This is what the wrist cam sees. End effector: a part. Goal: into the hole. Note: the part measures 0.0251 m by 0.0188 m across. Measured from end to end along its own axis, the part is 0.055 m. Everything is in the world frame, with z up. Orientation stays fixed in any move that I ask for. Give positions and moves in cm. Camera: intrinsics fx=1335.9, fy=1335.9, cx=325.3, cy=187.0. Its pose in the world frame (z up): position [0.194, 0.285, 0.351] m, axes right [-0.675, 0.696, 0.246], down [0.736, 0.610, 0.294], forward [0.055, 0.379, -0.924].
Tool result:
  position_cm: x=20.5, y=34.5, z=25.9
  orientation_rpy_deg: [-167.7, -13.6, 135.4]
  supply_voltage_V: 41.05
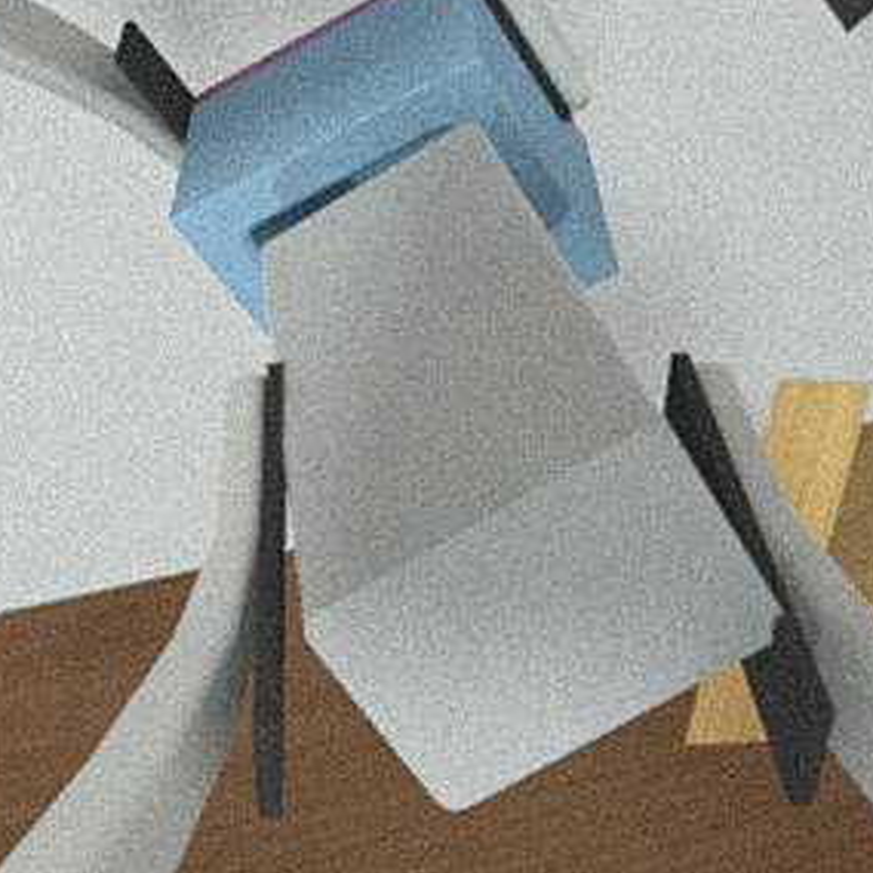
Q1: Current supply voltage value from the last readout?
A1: 41.05 V
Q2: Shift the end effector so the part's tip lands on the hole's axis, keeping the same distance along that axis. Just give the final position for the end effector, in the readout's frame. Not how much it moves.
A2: x=20.8, y=34.7, z=25.8
